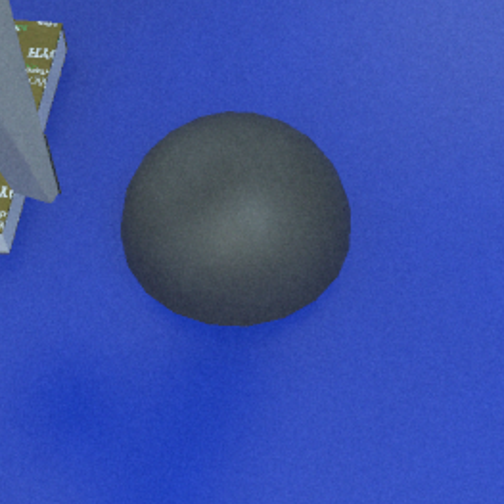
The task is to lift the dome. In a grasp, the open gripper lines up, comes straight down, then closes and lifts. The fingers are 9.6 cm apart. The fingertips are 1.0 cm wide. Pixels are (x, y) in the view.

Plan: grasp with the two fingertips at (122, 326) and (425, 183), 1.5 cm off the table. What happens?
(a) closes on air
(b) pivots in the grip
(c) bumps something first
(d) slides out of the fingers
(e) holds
d
